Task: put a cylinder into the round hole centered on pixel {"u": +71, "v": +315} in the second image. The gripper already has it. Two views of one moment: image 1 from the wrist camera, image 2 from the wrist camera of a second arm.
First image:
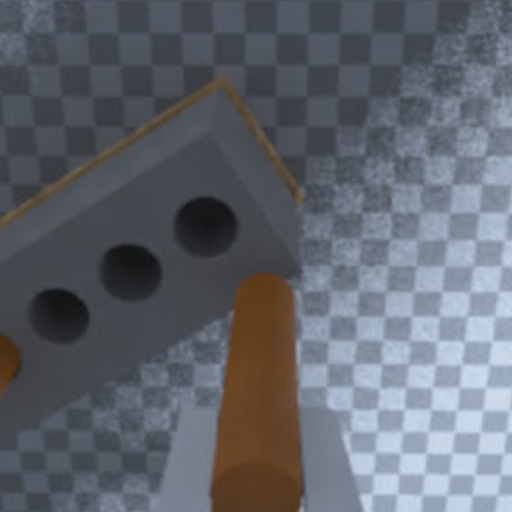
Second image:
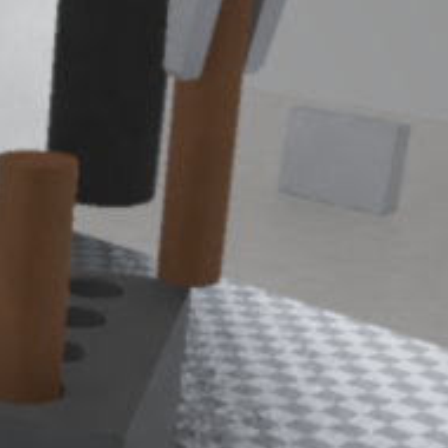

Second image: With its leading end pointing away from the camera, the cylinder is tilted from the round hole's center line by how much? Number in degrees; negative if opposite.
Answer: 1

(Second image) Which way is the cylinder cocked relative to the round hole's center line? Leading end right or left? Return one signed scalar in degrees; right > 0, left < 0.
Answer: 1

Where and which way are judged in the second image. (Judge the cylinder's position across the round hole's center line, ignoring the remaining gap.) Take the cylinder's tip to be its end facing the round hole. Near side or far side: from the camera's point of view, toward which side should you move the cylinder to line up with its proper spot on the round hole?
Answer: Near side

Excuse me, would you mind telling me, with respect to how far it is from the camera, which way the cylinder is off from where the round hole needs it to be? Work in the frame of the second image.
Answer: Too far from the camera

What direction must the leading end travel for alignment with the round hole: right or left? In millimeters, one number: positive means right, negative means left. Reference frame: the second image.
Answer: -25

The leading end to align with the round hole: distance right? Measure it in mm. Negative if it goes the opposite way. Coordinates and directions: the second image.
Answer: -25
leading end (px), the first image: (264, 300)
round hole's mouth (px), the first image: (130, 274)
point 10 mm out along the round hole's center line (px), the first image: (123, 290)
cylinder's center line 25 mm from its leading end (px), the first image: (262, 350)
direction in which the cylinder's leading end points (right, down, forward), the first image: [0.03, -0.37, 0.93]
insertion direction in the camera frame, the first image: [0.01, -0.37, 0.93]
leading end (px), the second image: (188, 277)
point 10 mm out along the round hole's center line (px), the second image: (74, 272)
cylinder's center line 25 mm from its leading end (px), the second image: (198, 173)
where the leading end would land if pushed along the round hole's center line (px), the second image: (186, 295)
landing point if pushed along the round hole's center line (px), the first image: (264, 292)

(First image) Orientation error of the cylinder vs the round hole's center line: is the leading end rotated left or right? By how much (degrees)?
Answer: 1° right
